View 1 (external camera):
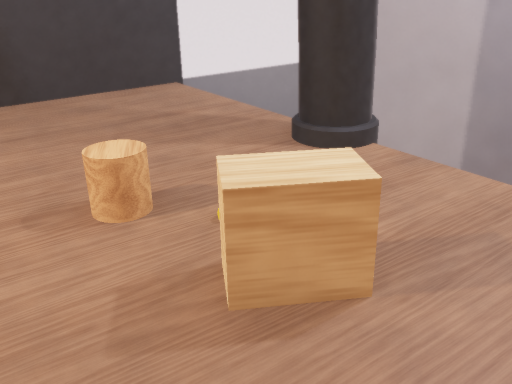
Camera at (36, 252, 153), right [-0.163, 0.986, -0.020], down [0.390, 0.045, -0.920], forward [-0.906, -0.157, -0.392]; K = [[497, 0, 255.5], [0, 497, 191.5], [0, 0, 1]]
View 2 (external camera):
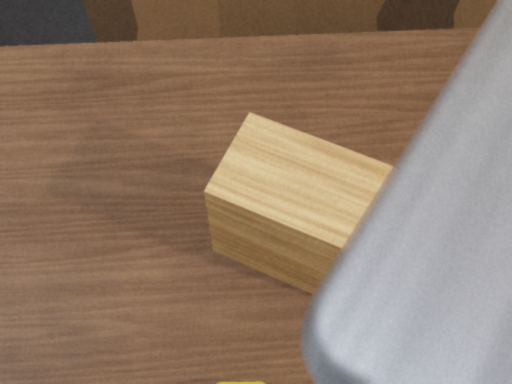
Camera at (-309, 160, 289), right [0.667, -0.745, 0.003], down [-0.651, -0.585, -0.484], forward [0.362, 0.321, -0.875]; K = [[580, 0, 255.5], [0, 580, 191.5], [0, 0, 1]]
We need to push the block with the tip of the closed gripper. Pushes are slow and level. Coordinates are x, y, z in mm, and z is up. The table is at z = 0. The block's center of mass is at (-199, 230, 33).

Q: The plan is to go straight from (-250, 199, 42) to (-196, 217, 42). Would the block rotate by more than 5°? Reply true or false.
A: true

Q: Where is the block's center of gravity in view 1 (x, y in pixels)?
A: (292, 225)
